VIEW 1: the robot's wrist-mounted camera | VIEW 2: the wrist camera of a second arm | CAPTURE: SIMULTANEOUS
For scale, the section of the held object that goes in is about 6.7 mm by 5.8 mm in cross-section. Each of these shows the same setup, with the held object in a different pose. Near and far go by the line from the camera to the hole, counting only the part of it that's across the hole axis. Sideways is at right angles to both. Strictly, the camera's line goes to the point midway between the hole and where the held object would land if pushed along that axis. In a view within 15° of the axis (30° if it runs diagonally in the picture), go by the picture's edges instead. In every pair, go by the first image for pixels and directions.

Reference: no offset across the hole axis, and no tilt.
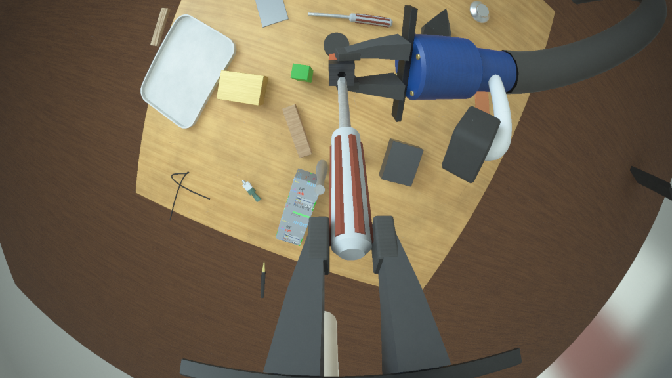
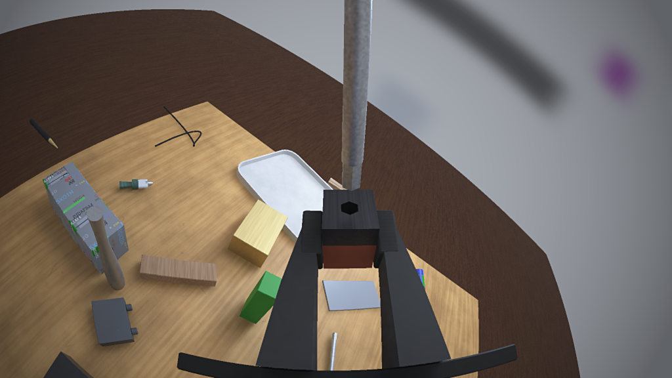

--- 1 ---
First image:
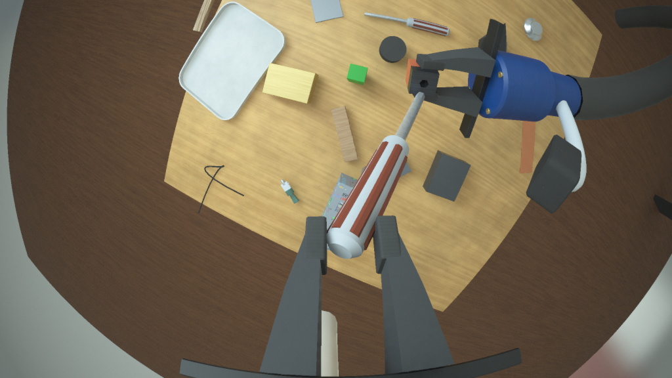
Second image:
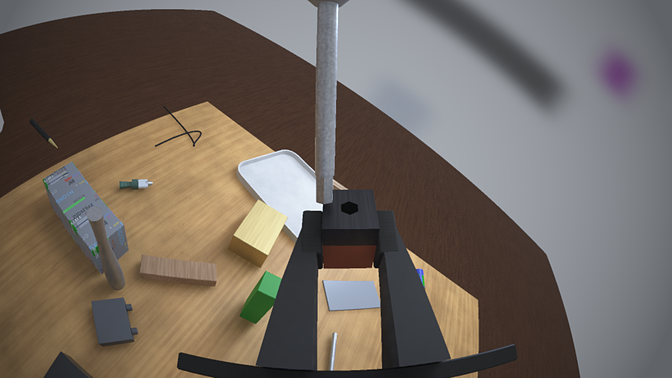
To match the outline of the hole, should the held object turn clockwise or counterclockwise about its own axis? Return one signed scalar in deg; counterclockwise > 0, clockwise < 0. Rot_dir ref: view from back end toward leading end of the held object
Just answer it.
+2
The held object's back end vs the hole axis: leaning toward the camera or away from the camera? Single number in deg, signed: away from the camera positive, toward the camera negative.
-11
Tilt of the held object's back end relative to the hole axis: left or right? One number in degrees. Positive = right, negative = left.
-17
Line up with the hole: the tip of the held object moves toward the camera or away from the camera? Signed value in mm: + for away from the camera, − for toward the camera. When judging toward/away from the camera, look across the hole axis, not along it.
-7.5
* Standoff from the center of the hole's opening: 2.1 mm
